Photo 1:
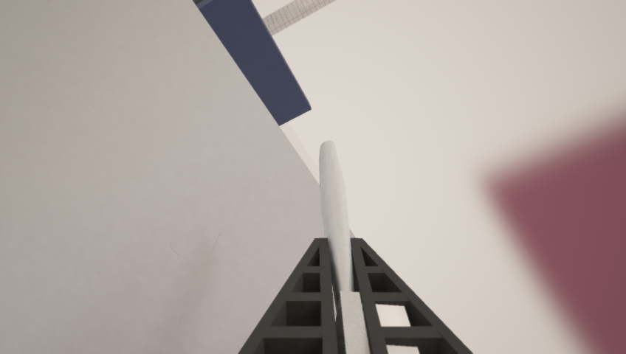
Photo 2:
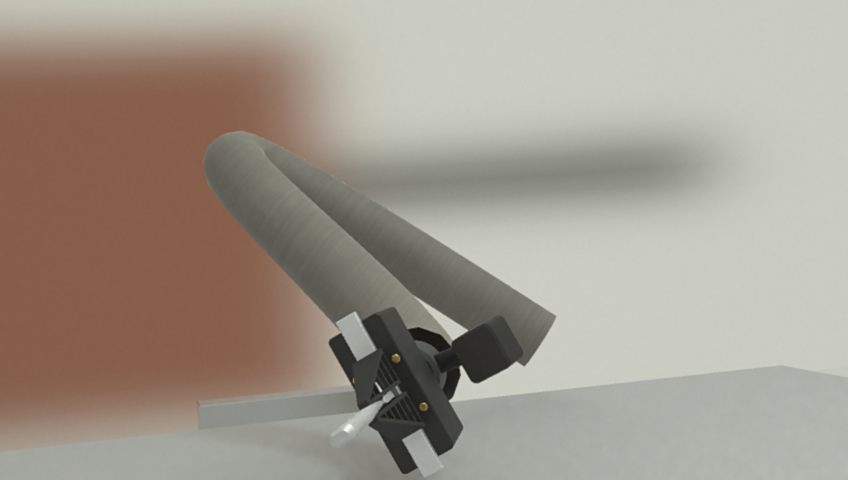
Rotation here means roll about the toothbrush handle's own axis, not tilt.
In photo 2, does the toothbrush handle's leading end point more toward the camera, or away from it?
Toward
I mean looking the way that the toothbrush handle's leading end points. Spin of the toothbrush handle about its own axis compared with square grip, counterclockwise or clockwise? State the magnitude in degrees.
5° clockwise
